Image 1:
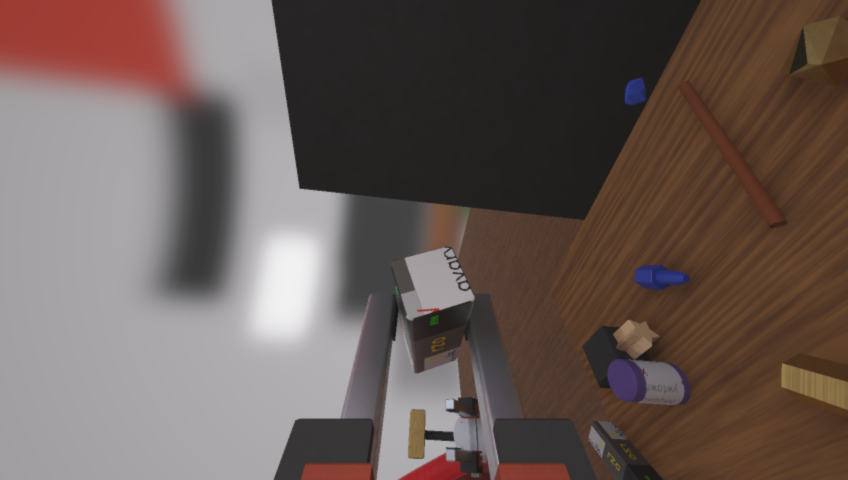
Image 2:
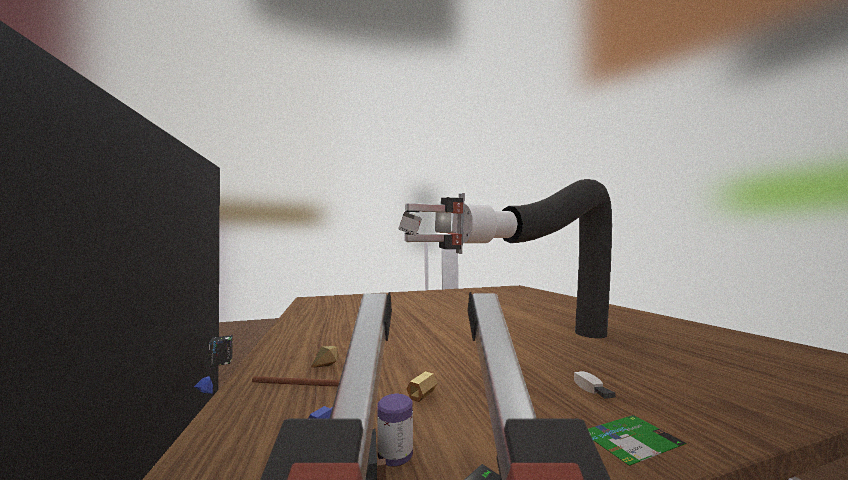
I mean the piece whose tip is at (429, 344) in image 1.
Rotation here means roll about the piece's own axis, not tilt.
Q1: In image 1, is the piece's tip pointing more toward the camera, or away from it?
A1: Away
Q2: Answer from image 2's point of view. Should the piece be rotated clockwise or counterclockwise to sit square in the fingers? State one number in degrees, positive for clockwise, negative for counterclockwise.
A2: -18
